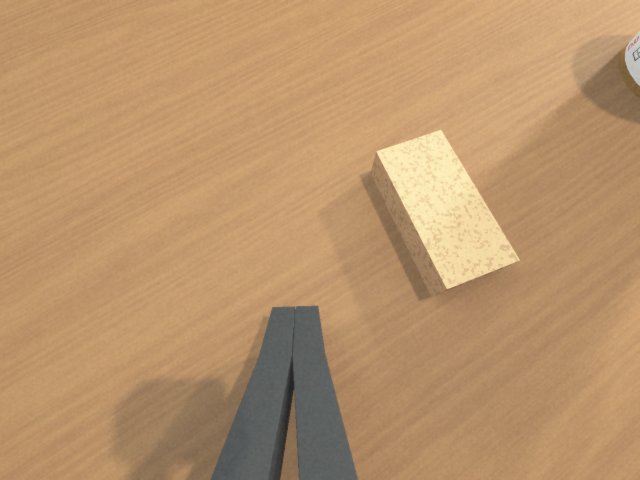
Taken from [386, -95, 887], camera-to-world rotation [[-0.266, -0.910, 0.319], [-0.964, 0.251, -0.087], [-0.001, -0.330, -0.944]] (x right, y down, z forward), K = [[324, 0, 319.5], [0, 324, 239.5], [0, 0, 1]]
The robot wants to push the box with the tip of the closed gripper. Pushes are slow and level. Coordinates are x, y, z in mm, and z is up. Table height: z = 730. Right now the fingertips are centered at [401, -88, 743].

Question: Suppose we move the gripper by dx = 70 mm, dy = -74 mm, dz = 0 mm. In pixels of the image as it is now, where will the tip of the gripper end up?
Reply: [400, 150]

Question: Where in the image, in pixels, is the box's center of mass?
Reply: [436, 211]

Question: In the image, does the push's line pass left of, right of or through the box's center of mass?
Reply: Left of it

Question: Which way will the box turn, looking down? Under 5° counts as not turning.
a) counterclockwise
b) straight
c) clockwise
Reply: c
